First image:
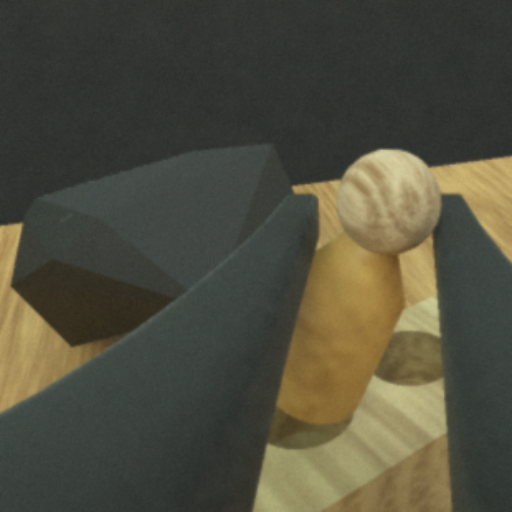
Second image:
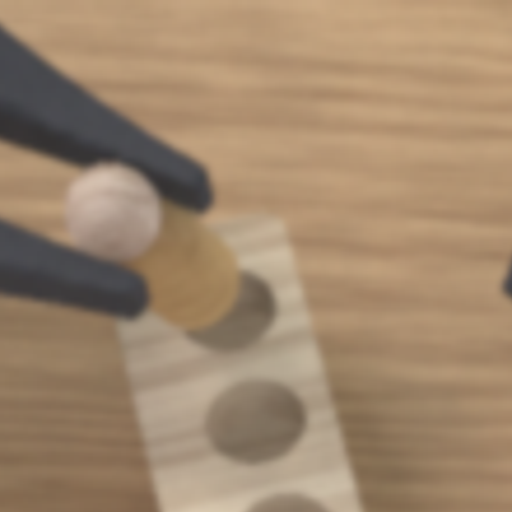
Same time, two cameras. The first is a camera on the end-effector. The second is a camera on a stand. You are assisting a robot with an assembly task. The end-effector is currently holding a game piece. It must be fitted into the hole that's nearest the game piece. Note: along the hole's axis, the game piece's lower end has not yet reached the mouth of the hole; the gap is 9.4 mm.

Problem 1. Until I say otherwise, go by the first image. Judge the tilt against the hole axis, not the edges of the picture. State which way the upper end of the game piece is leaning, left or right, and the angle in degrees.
Right, 20 degrees
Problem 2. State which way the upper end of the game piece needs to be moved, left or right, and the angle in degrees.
Left, 20 degrees
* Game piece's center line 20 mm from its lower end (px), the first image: x=349, y=294
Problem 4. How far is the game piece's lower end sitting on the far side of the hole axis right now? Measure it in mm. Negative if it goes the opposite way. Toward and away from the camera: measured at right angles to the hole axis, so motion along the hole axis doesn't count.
-4
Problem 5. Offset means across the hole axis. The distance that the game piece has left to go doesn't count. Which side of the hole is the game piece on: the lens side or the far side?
the lens side
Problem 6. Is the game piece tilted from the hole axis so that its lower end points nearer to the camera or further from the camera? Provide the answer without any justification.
Further
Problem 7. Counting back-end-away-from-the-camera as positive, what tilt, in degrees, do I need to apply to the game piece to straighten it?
8 degrees
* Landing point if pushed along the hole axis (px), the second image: x=202, y=311
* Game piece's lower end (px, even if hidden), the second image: x=194, y=281
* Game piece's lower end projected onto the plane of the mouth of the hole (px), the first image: x=312, y=427
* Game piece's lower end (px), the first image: x=310, y=383
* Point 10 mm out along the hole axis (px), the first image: x=301, y=366
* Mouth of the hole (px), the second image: x=226, y=309
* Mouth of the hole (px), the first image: x=303, y=411
